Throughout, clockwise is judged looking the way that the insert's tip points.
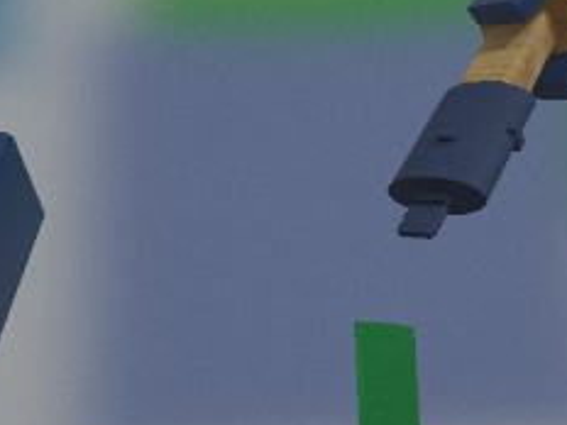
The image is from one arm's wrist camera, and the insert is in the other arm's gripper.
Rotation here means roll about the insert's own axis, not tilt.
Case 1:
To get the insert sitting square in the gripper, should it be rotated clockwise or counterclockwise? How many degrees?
clockwise, 18 degrees
